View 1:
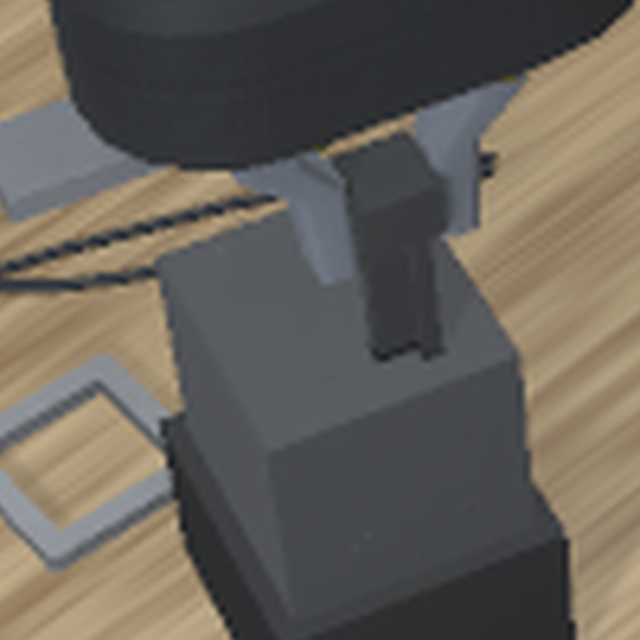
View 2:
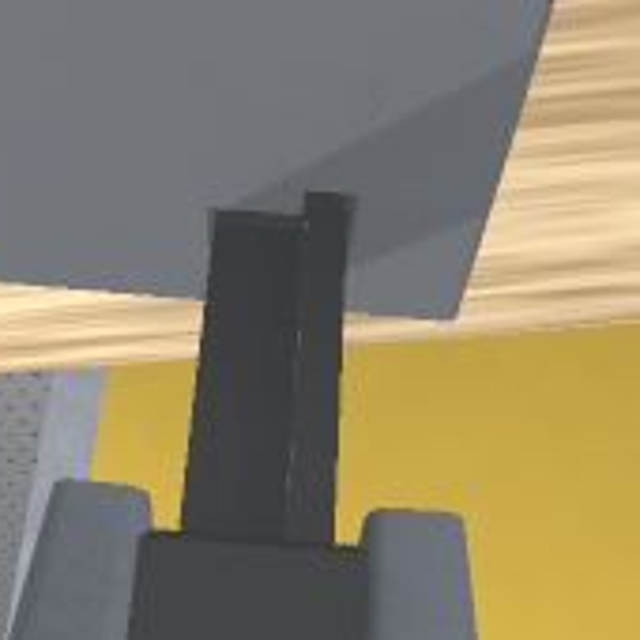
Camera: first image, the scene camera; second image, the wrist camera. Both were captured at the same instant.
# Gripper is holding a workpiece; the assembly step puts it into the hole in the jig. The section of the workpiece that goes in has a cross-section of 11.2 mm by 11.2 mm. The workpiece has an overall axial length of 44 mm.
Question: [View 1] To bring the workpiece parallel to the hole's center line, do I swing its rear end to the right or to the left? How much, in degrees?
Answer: 0°
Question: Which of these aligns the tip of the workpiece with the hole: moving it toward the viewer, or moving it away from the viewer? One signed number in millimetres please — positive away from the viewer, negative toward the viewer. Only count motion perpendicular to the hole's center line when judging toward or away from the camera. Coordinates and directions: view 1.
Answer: -0.1
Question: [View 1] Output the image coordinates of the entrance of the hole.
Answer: (402, 341)
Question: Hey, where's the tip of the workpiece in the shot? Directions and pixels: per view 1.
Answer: (401, 337)
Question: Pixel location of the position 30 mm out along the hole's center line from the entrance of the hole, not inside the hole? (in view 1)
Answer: (388, 228)
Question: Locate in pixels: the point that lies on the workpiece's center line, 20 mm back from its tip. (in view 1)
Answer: (392, 262)
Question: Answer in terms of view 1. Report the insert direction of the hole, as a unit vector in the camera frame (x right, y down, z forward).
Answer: [0.08, 0.67, 0.74]
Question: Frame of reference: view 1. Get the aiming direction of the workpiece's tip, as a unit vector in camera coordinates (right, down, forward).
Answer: [0.07, 0.68, 0.73]
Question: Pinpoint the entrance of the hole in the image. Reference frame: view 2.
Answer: (279, 234)
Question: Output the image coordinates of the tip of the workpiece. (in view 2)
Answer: (277, 244)
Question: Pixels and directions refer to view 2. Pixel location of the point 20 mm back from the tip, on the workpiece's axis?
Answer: (261, 450)
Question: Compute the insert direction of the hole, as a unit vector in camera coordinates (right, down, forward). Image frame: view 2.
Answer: [0.07, -0.83, 0.55]
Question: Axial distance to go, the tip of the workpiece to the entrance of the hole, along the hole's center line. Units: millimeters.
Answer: 1.1 mm
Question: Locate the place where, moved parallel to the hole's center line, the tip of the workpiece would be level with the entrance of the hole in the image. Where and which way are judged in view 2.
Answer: (278, 233)
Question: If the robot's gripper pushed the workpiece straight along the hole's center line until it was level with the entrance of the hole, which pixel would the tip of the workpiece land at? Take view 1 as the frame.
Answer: (402, 341)
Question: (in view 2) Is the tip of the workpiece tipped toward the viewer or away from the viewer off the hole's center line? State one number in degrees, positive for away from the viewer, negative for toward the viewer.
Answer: 0
